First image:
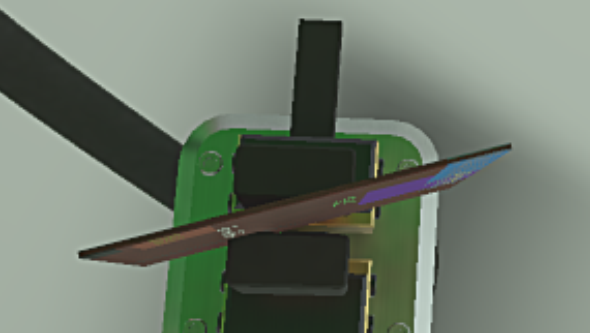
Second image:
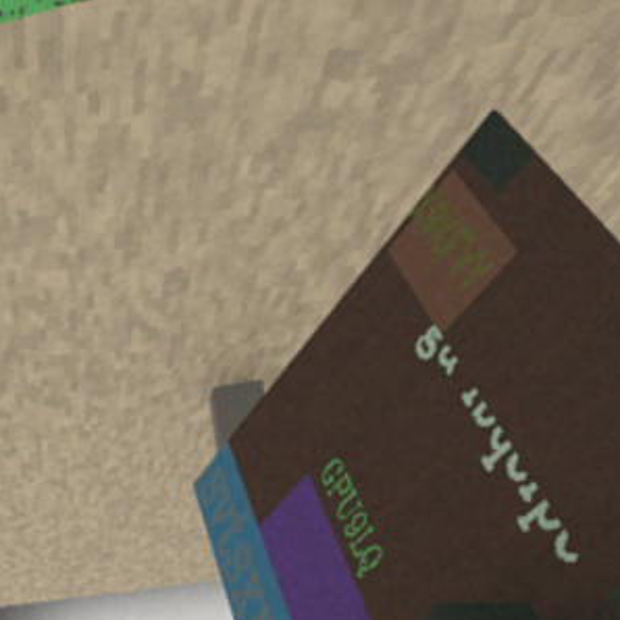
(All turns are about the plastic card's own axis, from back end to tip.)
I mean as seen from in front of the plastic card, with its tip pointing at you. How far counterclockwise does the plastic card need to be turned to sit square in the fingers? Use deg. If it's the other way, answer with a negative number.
-17

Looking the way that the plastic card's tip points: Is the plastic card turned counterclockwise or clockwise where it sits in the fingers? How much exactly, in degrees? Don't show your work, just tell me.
17° clockwise

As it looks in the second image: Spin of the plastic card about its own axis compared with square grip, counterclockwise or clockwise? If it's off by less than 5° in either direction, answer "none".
Clockwise
